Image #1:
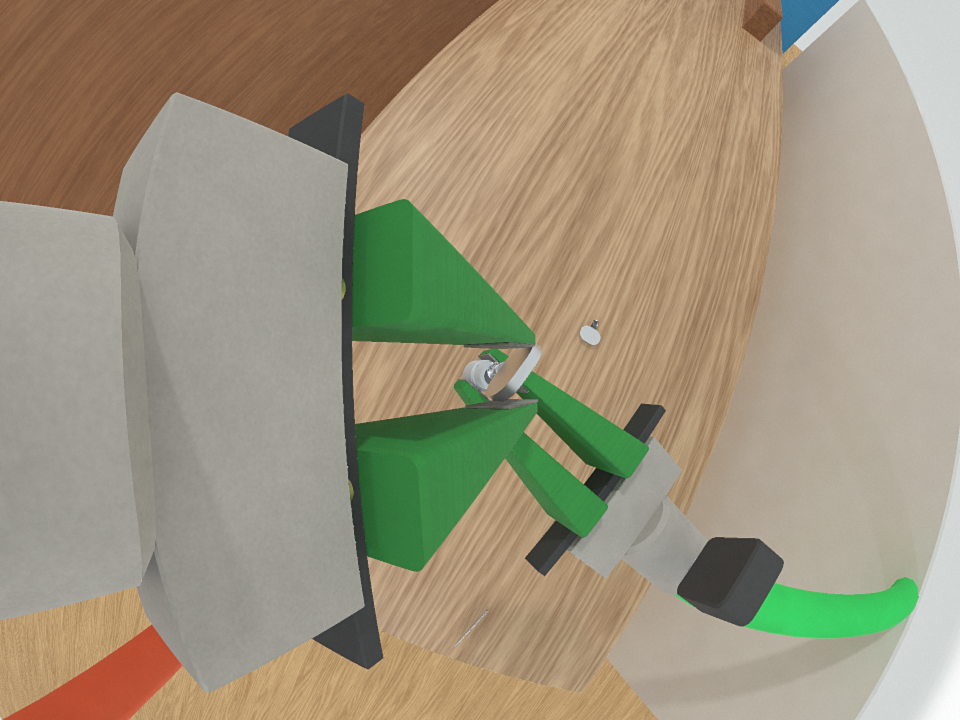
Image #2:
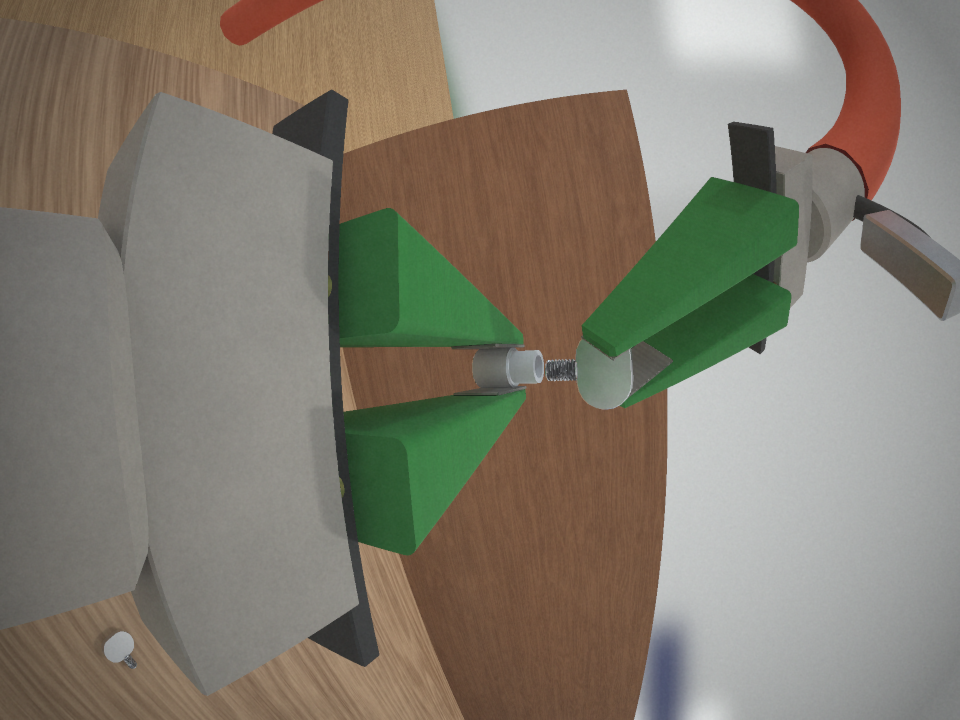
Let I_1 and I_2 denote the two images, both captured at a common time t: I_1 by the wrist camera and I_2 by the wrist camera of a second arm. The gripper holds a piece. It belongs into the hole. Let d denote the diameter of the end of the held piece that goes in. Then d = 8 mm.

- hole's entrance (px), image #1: (493, 376)
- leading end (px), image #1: (495, 371)
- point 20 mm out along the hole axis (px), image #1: (510, 376)
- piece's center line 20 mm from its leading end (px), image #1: (513, 371)
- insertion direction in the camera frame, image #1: [-0.32, 0.01, 0.95]
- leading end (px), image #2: (547, 370)
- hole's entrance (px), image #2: (538, 366)
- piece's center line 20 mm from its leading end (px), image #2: (601, 368)
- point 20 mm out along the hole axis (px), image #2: (592, 364)
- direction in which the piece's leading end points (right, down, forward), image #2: [-0.89, 0.03, 0.45]
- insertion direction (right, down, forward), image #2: [-0.89, 0.03, 0.45]
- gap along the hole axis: 3 mm
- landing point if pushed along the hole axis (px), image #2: (540, 370)
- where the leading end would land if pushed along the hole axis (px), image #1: (493, 371)
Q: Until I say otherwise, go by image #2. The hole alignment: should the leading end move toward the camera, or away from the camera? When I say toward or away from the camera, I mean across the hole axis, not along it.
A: toward
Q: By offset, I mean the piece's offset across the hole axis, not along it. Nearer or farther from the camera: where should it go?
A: nearer
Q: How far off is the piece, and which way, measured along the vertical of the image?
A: 2 mm toward the bottom
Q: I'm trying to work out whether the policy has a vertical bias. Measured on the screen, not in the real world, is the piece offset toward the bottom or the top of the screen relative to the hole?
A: Bottom
